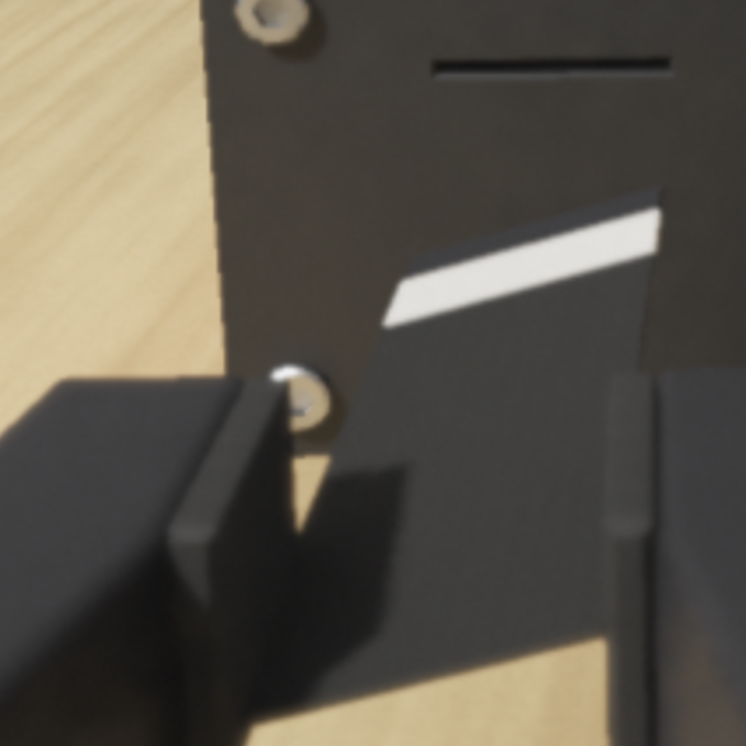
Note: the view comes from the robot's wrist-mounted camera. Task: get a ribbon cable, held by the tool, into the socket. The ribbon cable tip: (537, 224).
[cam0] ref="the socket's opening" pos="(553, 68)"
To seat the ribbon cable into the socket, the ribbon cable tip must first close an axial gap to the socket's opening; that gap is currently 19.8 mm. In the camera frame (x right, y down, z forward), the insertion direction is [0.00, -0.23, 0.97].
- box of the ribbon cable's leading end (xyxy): [417, 186, 659, 261]
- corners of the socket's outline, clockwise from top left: (435, 63), (670, 60), (671, 72), (435, 75)
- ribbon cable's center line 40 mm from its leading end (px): (435, 582)
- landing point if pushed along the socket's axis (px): (553, 125)
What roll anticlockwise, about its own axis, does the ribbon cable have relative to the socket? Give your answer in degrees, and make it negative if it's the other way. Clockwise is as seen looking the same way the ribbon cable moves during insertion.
17
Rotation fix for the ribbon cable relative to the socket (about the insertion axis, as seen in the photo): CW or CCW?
CW
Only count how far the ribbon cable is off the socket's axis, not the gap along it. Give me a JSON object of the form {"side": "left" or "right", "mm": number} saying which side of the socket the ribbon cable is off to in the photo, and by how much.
{"side": "right", "mm": 0.7}
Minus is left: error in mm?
0.7 mm
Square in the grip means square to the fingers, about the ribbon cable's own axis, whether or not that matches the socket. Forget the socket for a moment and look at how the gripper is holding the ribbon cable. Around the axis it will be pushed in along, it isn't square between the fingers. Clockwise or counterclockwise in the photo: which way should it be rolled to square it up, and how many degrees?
clockwise, 17 degrees
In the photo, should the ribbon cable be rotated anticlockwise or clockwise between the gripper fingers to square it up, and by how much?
It should be rotated 17° clockwise between the fingers.
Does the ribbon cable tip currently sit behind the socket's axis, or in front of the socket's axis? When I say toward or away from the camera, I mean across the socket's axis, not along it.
behind
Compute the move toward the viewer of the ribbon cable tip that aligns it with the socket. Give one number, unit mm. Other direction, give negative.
4.3
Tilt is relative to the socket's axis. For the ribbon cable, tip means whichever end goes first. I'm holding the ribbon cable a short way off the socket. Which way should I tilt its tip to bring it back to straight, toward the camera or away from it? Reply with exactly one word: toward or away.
away
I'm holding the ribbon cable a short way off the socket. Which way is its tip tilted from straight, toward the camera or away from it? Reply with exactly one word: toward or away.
toward
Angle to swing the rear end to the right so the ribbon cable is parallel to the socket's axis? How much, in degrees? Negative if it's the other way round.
3
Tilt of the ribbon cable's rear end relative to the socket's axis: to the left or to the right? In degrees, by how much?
left, 3°
